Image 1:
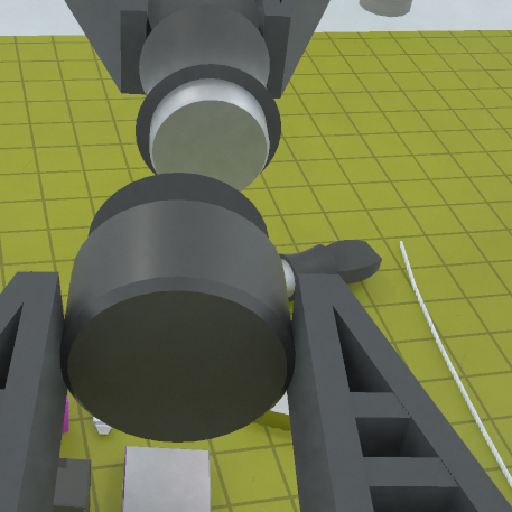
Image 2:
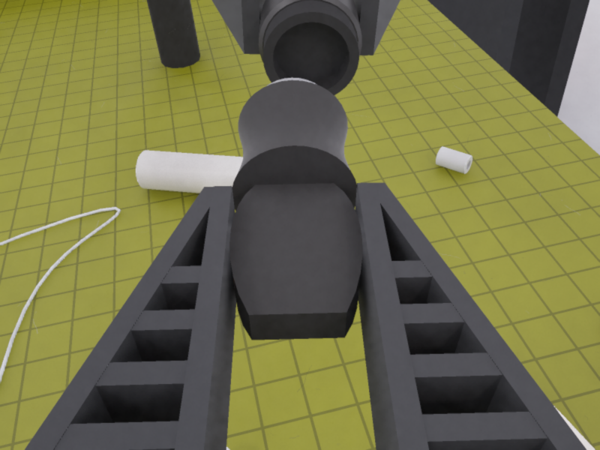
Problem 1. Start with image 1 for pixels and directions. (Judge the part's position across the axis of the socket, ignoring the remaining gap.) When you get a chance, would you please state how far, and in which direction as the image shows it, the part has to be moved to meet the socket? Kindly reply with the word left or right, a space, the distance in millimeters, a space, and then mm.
left 5 mm
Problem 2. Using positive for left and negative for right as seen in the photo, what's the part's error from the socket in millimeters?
-5 mm
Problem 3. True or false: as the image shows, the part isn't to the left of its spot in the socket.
True
